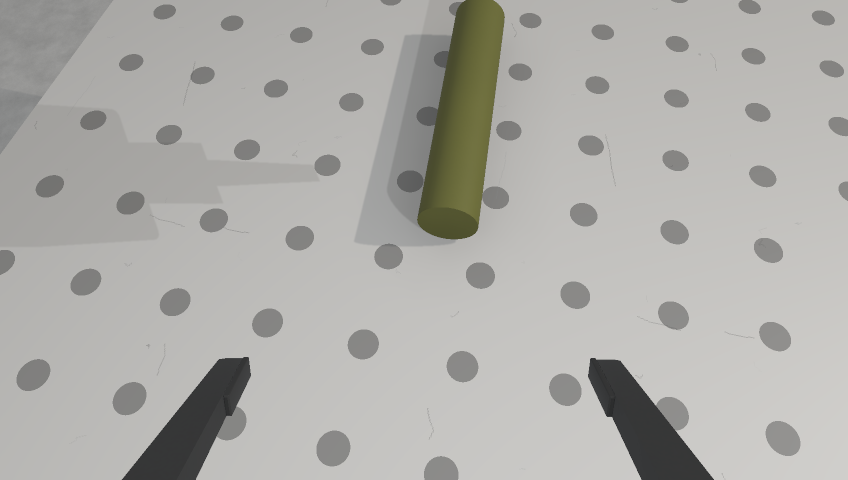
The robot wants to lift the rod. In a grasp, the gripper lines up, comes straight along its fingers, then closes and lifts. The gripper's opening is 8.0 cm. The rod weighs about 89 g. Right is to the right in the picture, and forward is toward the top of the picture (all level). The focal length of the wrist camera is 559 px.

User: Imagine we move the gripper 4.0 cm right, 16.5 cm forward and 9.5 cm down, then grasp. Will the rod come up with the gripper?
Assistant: Yes
